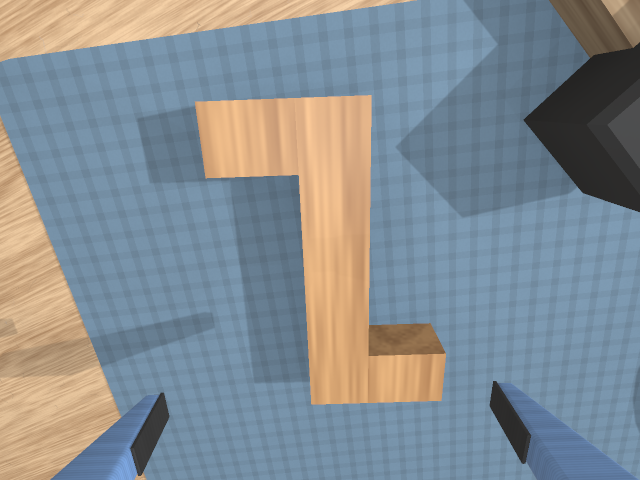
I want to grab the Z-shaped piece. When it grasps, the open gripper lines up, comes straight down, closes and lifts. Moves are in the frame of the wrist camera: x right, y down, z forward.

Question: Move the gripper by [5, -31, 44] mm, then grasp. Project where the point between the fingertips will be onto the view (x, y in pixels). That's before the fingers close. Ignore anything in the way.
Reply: [337, 272]

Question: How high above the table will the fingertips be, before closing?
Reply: 27 mm

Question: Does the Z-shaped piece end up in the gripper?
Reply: No
